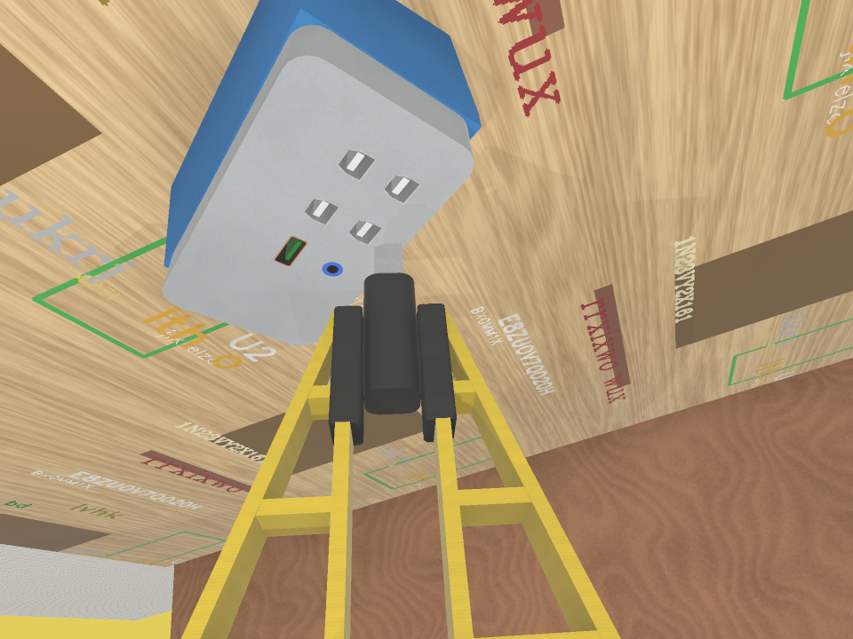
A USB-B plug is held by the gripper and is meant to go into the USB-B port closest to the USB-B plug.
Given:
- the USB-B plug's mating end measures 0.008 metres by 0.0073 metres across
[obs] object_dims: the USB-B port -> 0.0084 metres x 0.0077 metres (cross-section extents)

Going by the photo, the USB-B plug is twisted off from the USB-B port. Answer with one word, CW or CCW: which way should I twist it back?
CW

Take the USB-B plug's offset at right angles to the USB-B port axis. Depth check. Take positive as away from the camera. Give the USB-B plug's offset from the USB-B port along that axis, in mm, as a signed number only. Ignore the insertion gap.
+0.9

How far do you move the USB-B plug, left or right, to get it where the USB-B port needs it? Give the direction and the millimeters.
4.2 mm right

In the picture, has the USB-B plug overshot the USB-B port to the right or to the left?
It has overshot to the left.

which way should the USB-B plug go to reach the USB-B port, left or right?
right
